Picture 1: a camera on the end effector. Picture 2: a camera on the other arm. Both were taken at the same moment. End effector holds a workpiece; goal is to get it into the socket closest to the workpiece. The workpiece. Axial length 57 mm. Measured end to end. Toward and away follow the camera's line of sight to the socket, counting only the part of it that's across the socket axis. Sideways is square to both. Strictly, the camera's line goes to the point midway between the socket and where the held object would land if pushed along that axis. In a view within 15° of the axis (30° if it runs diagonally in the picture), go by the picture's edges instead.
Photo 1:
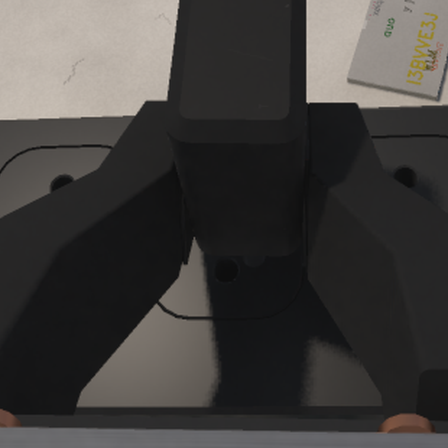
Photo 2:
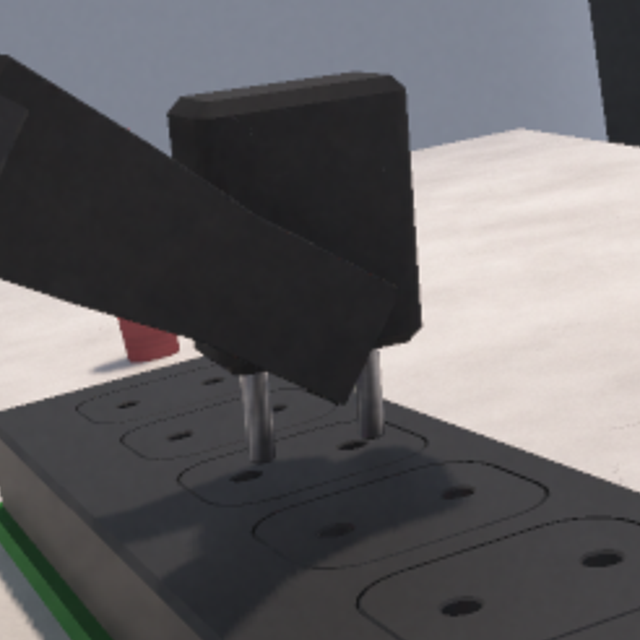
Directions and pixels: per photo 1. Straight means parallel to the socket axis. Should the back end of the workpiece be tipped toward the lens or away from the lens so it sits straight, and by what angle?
Toward the lens, 1.7°

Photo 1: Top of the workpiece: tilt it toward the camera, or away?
Toward

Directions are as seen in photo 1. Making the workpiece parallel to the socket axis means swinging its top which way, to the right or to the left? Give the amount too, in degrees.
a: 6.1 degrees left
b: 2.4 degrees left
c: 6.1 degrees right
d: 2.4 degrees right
a

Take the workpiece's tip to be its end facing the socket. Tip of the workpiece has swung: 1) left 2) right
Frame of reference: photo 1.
1

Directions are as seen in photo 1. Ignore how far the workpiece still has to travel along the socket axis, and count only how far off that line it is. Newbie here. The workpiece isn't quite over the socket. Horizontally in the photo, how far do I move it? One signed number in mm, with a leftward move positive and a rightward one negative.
+6 mm

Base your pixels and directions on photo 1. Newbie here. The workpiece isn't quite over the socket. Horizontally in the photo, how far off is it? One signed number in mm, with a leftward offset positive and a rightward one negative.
-6 mm
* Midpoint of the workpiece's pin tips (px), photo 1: (255, 212)
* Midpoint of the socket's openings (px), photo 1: (228, 224)
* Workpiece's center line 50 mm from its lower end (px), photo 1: (242, 59)
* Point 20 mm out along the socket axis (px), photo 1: (210, 184)
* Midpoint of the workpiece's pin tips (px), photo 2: (317, 448)
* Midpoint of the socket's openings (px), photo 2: (300, 460)
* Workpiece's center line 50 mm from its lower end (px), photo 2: (288, 132)
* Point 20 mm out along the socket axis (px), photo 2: (276, 342)
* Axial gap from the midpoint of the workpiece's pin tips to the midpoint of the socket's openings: 3 mm
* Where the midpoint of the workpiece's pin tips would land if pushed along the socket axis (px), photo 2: (321, 465)
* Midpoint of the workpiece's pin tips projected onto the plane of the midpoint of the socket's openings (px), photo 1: (257, 218)
